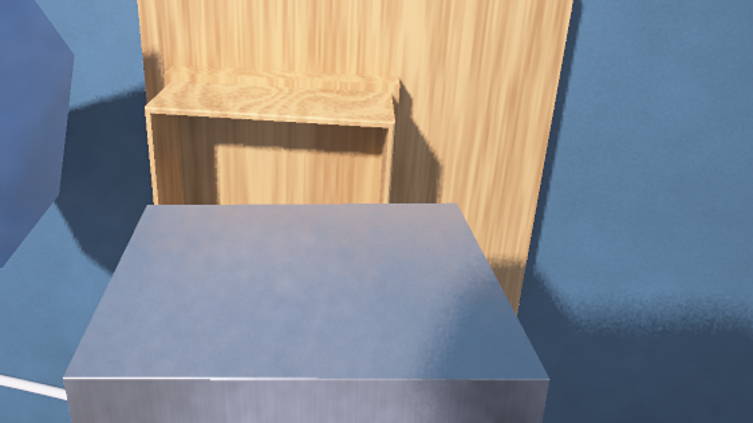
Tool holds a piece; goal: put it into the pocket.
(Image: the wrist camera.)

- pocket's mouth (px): [266, 223]
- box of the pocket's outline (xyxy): [150, 113, 388, 324]
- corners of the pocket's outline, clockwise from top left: [150, 113], [388, 127], [374, 324], [167, 301]
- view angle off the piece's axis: 45 degrees
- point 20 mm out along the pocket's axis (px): [249, 281]
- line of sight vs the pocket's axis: 37 degrees
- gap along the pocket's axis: 27.6 mm
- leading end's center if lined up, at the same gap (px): [241, 309]
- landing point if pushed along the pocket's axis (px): [315, 235]
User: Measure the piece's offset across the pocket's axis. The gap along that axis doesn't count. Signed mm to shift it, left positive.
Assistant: 12.1 mm
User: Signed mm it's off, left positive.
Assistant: -12.1 mm
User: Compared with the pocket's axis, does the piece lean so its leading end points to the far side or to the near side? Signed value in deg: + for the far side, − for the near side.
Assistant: 2
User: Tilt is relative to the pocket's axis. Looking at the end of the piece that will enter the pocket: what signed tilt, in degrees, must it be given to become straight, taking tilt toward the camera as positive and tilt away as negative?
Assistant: 2°
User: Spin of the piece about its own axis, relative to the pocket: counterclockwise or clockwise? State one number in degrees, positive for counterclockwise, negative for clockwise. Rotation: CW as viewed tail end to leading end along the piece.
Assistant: 1
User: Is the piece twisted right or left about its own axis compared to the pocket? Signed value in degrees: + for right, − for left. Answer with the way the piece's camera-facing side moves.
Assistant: -1
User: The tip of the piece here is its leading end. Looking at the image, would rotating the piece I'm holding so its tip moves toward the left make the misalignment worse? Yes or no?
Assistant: Yes
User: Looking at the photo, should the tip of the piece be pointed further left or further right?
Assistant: It should be pointed further right.
